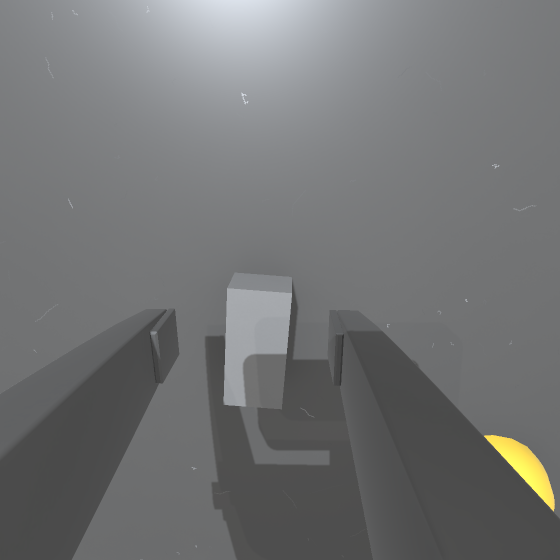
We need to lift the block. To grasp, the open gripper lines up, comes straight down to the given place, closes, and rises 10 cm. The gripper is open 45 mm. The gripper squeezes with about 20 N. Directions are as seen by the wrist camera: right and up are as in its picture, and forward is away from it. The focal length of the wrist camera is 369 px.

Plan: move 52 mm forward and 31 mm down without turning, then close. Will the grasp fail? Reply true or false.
false

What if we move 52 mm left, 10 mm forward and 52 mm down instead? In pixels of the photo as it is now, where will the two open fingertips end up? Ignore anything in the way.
[25, 487] and [162, 489]

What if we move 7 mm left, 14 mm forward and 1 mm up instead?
[169, 322] and [302, 323]

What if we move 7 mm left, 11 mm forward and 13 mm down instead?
[164, 365] and [301, 367]
